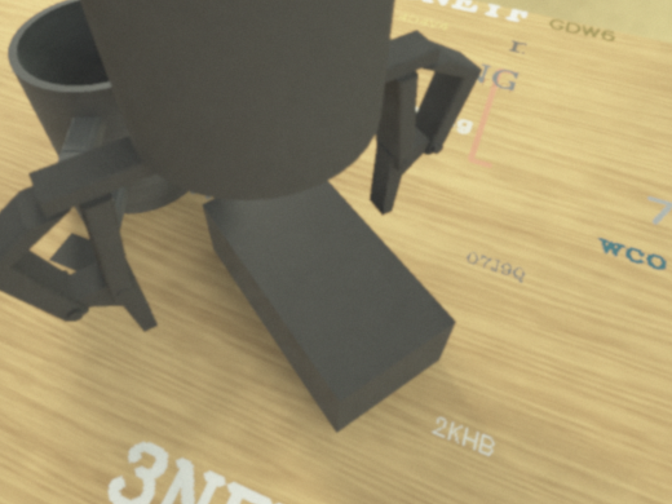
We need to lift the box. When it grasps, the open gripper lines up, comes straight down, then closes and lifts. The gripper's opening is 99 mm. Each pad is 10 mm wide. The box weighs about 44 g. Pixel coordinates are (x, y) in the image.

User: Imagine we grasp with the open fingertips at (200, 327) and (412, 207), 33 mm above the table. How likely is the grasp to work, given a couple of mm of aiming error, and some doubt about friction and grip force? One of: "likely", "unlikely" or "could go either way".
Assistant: could go either way
